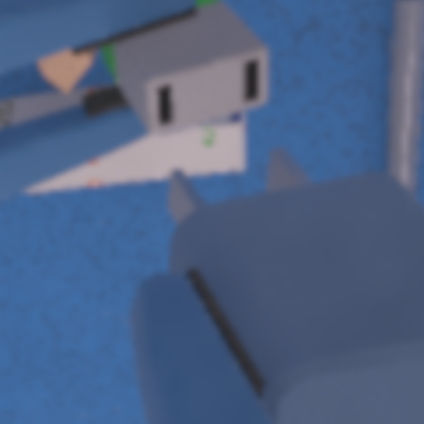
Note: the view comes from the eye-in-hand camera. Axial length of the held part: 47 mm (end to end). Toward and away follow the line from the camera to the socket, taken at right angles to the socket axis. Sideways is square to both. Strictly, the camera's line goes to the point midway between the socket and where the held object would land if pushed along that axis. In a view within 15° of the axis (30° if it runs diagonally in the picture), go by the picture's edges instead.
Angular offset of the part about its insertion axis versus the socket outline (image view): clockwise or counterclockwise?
clockwise

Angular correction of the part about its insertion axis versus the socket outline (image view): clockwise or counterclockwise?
counterclockwise

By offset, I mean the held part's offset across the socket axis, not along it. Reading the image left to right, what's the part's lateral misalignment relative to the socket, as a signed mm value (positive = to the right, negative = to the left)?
-5 mm

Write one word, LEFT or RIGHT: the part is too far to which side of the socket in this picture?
LEFT

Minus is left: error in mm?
-5 mm

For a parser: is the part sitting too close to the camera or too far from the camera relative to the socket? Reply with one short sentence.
It is too close to the camera.

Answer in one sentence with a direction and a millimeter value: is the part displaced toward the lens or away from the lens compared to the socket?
It is displaced 5 mm toward the lens.

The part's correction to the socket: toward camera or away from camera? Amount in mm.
Away from camera, 5 mm.

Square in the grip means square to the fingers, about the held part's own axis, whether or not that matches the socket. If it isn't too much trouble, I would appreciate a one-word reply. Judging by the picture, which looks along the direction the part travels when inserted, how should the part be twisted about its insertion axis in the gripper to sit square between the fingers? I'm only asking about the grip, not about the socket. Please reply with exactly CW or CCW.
CW

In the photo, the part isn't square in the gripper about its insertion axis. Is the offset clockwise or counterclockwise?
Counterclockwise

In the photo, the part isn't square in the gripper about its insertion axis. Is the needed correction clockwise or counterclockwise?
Clockwise
